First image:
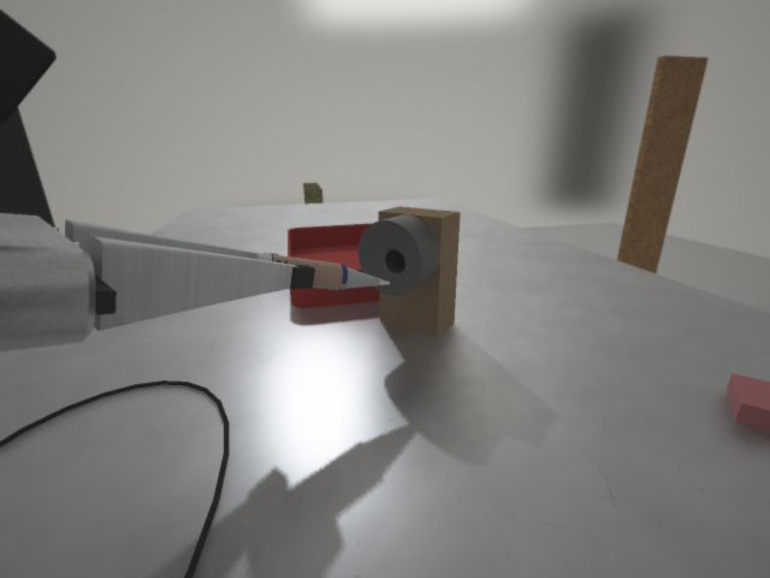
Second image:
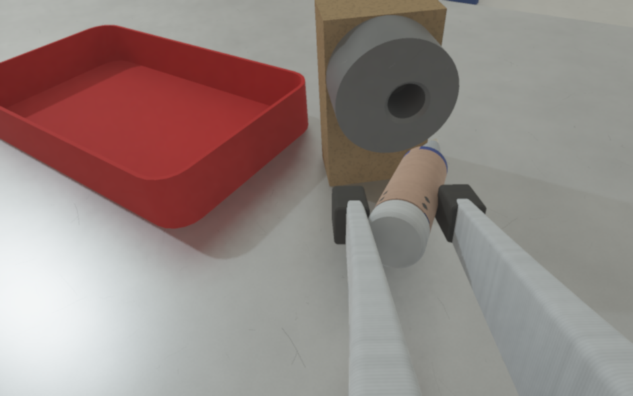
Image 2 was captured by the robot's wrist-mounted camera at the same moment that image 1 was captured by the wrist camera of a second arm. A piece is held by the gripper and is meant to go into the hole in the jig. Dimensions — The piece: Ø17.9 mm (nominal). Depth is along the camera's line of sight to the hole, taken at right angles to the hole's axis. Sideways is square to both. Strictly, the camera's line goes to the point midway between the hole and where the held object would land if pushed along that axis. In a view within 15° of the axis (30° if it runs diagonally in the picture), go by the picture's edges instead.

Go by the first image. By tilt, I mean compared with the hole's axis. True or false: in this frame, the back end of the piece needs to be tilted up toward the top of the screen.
False

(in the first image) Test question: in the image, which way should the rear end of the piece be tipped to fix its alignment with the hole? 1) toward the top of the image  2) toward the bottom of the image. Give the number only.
2

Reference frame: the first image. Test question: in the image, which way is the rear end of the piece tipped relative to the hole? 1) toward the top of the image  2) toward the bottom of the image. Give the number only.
1

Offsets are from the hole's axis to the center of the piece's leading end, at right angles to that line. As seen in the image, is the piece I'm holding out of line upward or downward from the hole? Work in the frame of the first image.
downward

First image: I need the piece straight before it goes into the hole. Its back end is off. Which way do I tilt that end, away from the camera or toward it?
Toward the camera.

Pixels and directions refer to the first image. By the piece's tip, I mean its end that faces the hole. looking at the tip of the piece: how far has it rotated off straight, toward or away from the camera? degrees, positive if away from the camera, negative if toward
-17°

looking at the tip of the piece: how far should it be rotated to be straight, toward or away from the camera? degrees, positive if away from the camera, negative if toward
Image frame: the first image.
+17°

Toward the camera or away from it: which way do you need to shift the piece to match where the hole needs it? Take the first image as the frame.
Away
